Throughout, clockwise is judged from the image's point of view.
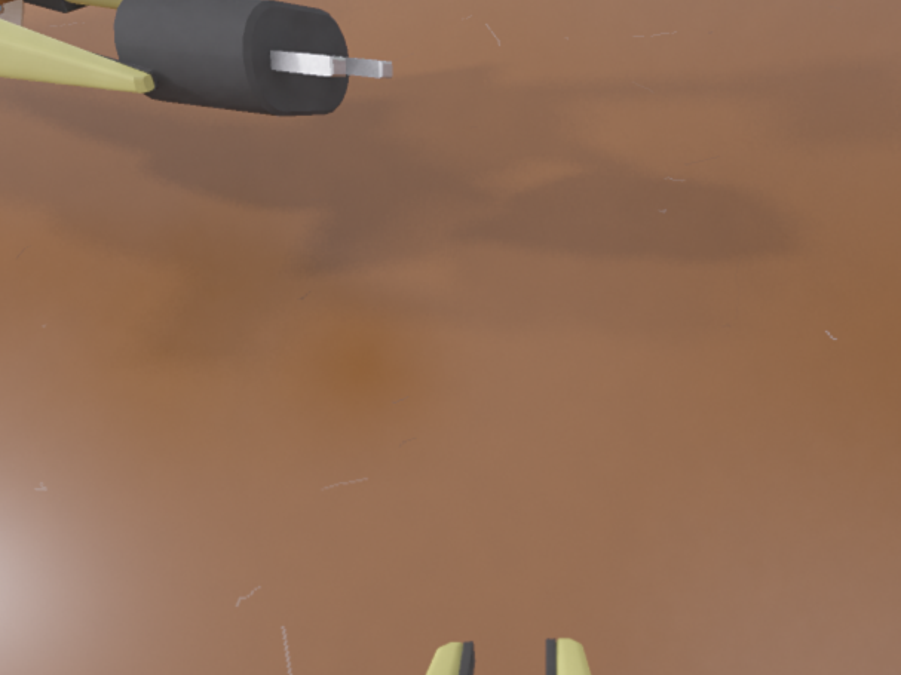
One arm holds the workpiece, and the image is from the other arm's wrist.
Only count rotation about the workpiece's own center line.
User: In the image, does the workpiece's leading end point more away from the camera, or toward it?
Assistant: Toward
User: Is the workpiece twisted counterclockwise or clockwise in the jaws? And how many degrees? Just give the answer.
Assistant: 19° clockwise
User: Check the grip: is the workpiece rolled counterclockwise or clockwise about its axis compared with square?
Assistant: Clockwise
